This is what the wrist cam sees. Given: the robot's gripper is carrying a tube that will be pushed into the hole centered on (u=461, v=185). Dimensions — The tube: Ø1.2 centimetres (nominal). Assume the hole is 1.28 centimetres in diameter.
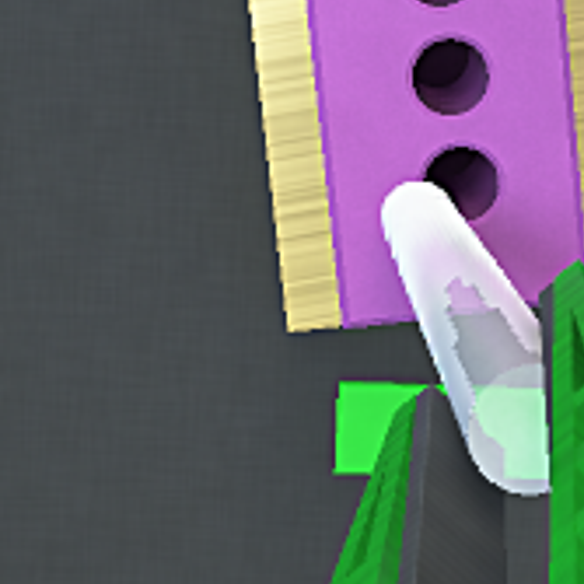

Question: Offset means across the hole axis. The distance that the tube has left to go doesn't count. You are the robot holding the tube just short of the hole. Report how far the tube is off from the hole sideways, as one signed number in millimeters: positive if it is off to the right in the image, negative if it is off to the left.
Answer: -7.7 mm
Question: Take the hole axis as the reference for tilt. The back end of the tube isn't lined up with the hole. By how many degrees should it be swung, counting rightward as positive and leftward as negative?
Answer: -4°
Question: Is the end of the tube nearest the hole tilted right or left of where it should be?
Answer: left
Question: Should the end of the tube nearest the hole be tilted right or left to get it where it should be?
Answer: right
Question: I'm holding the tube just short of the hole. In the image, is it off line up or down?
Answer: down
